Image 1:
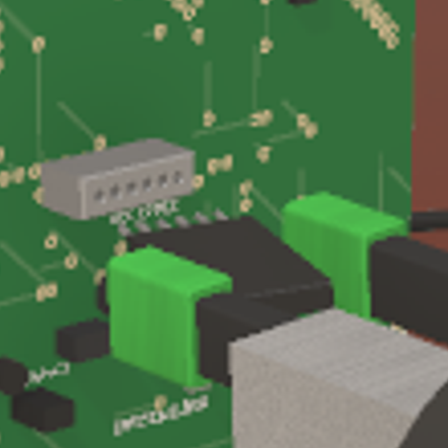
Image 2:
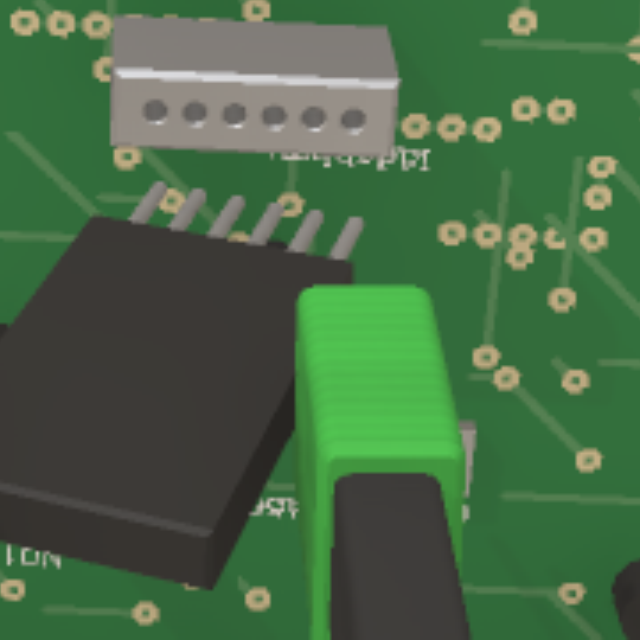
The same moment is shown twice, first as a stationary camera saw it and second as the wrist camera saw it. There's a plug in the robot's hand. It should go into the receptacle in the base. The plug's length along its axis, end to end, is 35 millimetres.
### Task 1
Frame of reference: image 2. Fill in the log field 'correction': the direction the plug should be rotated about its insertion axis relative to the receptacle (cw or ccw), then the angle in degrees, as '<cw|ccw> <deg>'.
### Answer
cw 3

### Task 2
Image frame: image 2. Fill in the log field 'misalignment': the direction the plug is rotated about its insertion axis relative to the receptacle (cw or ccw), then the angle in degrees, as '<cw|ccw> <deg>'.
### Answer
ccw 3

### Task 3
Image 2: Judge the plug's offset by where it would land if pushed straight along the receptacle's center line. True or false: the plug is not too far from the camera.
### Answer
False

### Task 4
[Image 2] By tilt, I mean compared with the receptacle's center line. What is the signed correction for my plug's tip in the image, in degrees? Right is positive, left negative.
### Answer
-20°

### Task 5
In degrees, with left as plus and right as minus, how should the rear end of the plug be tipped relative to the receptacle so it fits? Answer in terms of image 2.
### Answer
-20°

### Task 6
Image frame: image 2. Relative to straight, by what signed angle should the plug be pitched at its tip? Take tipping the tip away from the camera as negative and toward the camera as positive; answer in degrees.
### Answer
+3°
